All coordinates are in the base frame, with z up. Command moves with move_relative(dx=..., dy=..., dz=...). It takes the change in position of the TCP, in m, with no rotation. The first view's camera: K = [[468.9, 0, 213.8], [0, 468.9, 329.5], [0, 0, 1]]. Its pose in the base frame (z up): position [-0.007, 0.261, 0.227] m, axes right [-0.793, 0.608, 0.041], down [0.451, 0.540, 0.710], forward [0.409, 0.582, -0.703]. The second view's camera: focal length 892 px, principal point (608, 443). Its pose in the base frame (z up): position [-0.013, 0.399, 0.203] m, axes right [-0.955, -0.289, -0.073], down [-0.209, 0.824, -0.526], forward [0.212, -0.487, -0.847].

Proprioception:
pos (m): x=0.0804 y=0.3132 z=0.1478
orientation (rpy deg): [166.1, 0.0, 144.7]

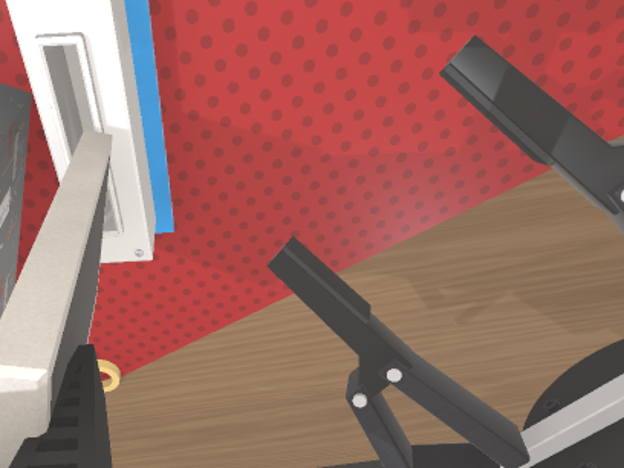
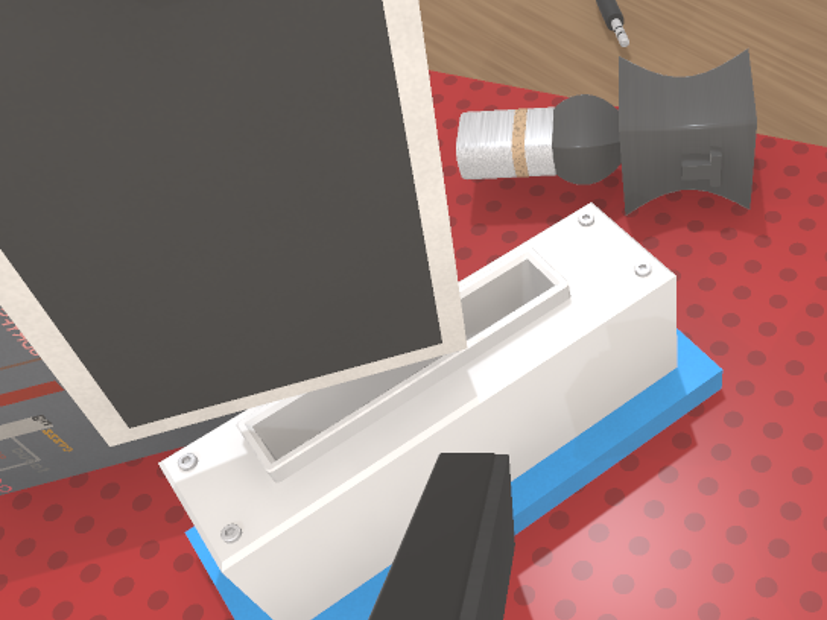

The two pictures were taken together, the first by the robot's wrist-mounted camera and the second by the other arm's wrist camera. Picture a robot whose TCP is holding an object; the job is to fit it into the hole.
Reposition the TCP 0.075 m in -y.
move_relative(dx=0.0000, dy=-0.0750, dz=0.0000)
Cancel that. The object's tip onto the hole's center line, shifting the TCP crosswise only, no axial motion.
move_relative(dx=-0.0149, dy=-0.0189, dz=0.0000)
